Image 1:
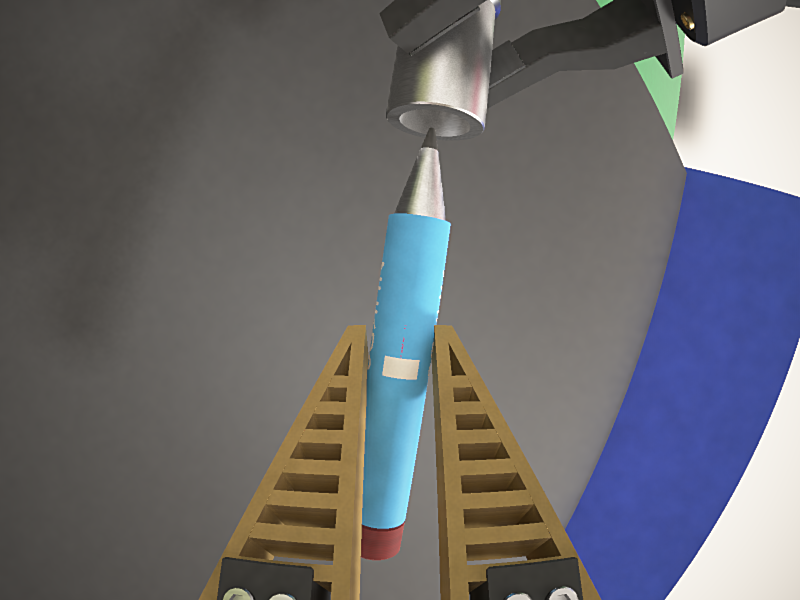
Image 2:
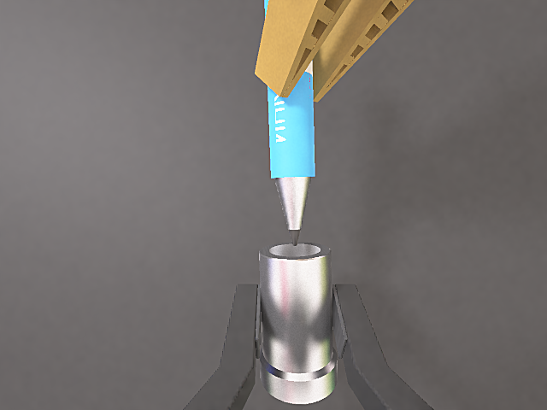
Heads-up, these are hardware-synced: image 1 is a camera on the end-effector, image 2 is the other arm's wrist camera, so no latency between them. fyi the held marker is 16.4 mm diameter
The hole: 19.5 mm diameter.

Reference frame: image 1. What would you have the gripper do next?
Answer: It's lined up and straight, so slide it straight in.
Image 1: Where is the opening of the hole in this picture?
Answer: [434, 123]
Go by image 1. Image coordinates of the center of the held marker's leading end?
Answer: [432, 128]
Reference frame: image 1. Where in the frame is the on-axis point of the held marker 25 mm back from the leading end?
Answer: [419, 216]
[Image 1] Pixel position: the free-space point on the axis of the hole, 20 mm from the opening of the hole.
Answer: [425, 193]
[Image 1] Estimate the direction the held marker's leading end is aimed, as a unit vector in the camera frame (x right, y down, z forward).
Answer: [0.14, -0.99, -0.04]
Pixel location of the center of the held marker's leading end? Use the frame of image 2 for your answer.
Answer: [294, 245]
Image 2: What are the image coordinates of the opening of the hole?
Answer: [294, 249]
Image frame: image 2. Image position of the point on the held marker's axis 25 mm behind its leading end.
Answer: [292, 179]
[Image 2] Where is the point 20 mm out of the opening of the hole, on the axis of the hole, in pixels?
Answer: [293, 197]
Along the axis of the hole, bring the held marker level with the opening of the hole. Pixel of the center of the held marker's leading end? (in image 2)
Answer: [295, 249]
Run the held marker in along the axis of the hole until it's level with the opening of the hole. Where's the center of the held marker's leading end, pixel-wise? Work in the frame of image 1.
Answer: [432, 123]
